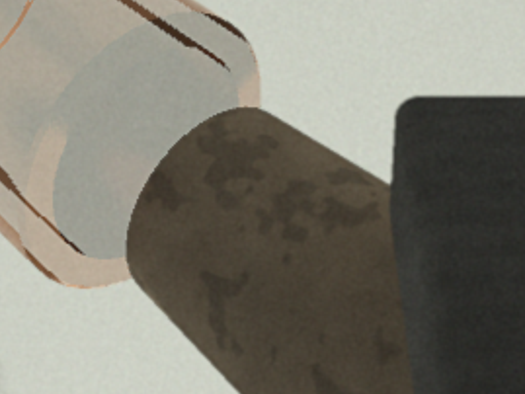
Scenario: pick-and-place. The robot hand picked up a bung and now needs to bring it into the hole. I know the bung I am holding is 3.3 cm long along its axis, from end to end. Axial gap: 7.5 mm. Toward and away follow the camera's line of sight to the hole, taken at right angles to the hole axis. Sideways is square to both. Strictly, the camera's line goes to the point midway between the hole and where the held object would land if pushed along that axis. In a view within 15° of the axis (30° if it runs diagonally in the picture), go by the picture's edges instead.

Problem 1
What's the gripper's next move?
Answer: It's lined up and straight, so push it straight in.
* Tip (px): (210, 202)
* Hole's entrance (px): (150, 154)
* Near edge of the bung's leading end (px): (159, 162)
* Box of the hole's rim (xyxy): [53, 47, 238, 258]
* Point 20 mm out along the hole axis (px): (328, 294)
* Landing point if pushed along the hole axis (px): (150, 154)
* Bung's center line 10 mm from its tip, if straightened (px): (302, 275)
